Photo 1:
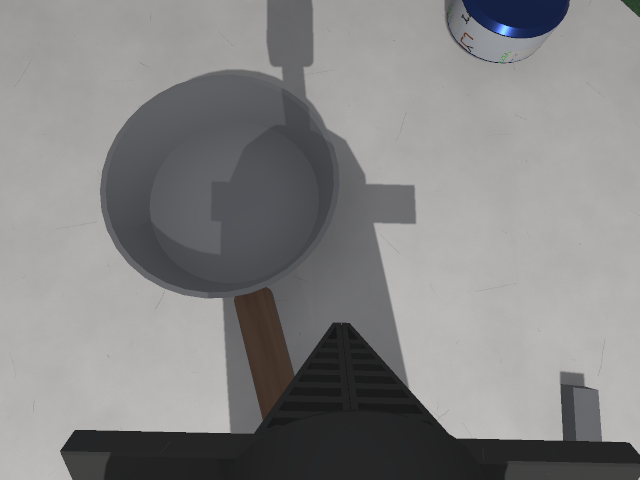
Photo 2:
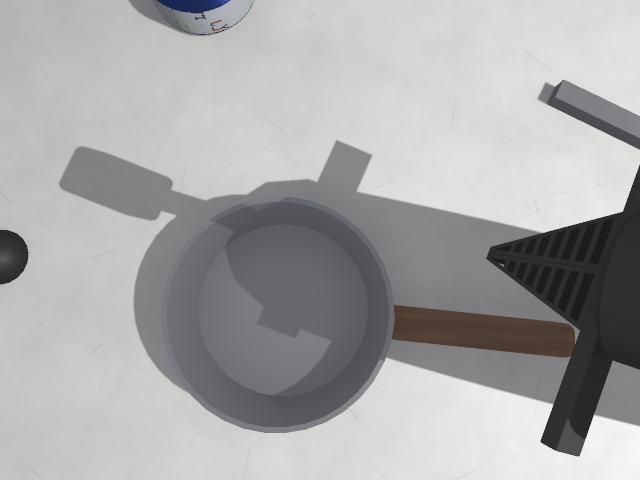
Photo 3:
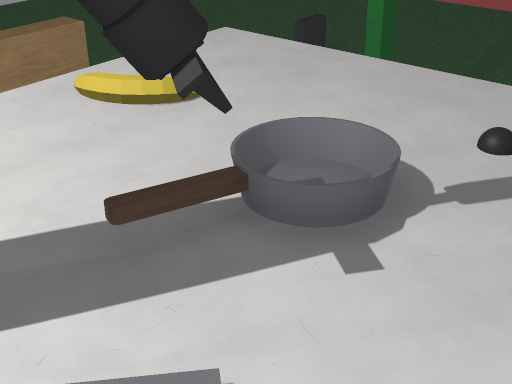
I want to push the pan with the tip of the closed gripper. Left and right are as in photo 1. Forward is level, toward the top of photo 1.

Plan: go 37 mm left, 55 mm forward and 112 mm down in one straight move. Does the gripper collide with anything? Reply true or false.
true
